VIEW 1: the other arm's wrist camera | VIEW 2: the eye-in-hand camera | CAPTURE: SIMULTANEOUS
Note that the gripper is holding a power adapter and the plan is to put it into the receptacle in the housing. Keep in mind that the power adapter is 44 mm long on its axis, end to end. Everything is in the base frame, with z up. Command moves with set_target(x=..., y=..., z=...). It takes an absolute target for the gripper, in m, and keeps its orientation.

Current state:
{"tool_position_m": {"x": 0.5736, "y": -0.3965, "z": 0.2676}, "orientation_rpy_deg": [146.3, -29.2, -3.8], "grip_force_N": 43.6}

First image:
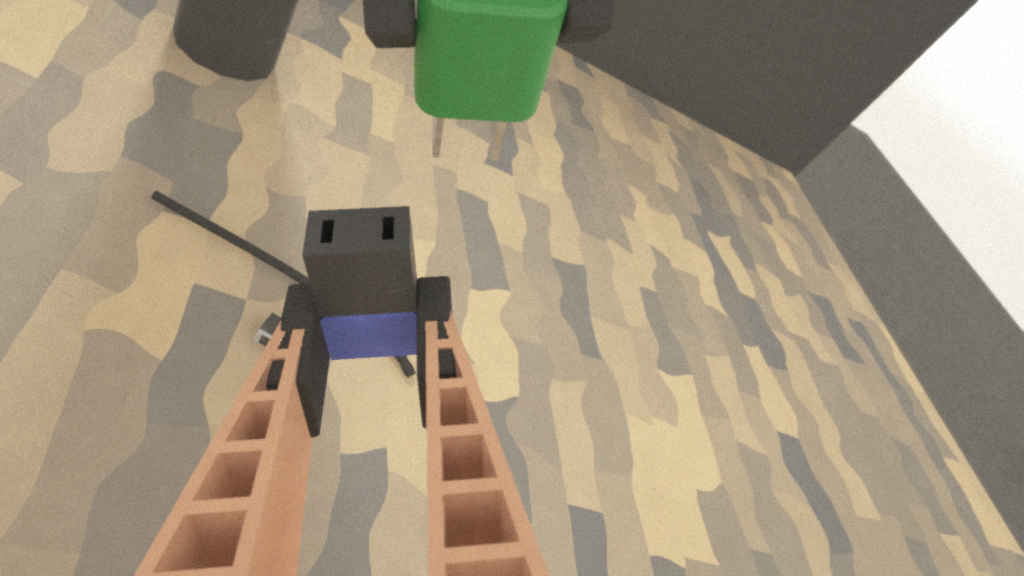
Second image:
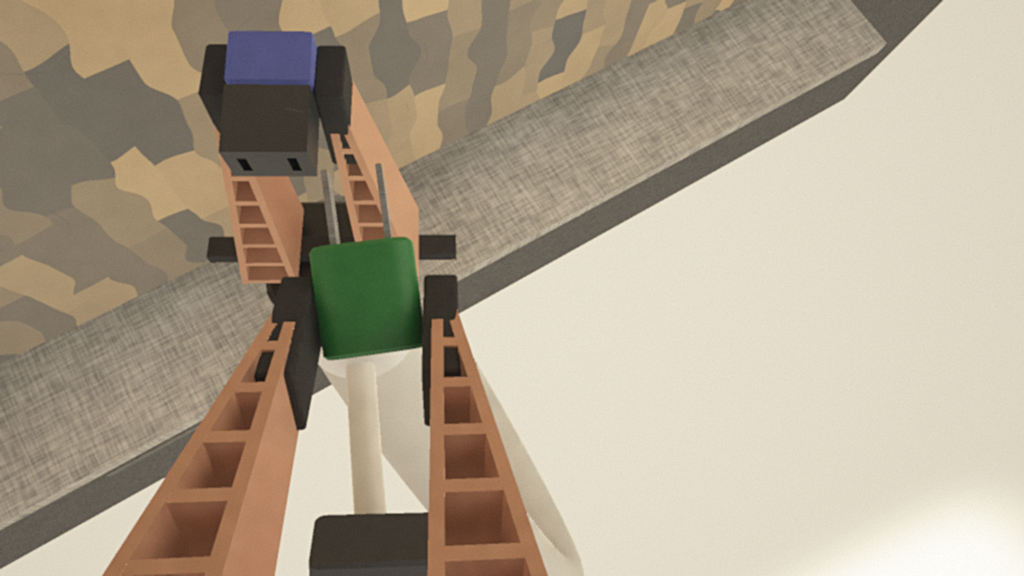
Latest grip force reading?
43.6 N
